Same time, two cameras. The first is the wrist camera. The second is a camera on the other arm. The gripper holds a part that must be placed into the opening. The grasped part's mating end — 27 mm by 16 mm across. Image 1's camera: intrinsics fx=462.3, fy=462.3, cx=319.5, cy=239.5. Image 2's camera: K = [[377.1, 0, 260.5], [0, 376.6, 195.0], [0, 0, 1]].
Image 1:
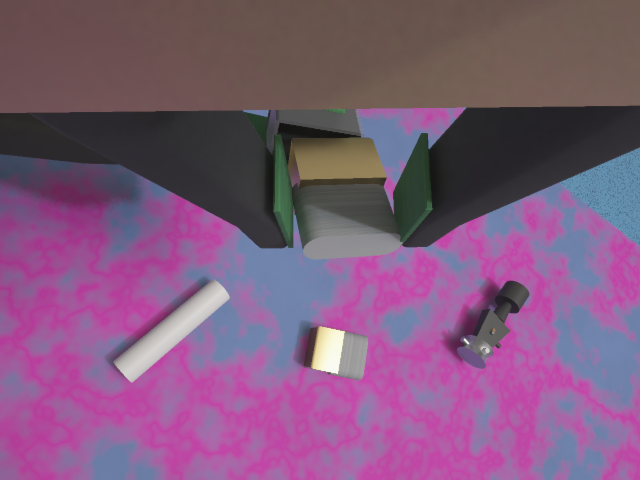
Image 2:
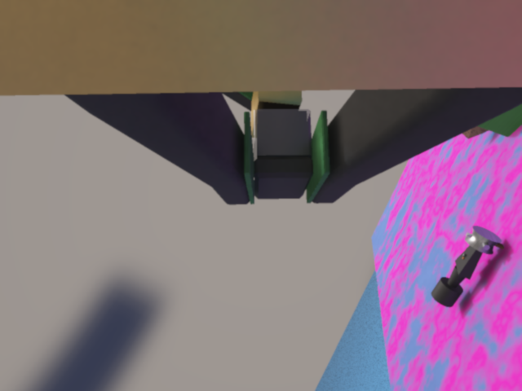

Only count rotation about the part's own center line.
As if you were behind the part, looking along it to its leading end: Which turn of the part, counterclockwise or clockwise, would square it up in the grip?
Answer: Counterclockwise
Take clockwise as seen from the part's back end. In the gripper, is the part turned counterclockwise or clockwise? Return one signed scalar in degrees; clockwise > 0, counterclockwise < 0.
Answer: +10
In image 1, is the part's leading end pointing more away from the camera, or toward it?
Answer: Away
